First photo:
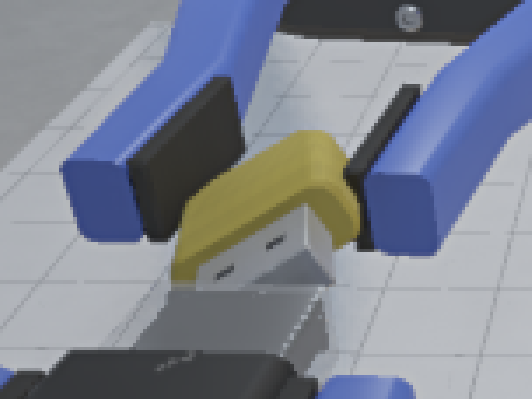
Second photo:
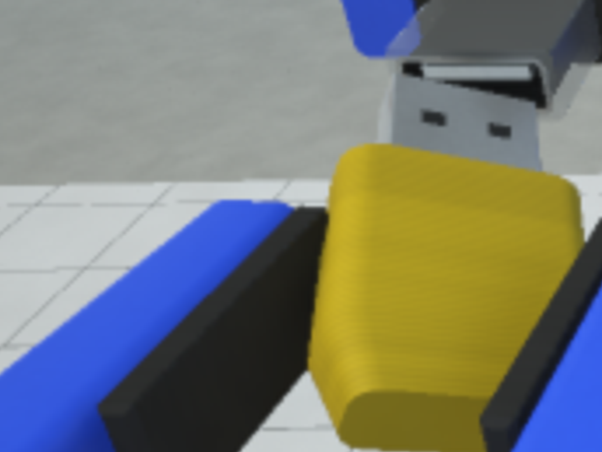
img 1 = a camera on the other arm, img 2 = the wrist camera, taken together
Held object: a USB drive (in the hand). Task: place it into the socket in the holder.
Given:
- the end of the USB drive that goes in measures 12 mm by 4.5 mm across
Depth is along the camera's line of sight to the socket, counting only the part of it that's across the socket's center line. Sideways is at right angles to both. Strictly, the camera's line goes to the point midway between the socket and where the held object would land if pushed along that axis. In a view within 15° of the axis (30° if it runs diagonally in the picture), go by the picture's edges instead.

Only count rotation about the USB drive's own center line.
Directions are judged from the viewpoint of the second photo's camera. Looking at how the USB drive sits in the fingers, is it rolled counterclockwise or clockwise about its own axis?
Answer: Clockwise
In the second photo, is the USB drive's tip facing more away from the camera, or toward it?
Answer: Away
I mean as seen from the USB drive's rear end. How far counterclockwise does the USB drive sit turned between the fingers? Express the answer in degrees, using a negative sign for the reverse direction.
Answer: -29
